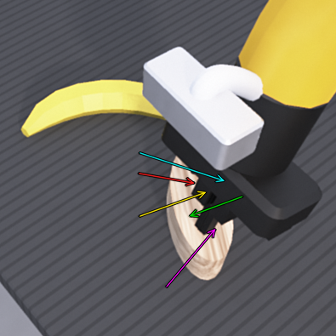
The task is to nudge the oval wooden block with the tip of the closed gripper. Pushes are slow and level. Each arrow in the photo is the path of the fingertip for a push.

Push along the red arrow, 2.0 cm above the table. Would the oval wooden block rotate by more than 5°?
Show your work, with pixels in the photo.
The push goes from [139, 173] to [193, 183].
In the photo, it goes mostly right.
The center of mass is at [198, 211].
The push's line passes above the center of mass.
Pushing right, above the center of mass, turns it clockwise.
Answer: Yes
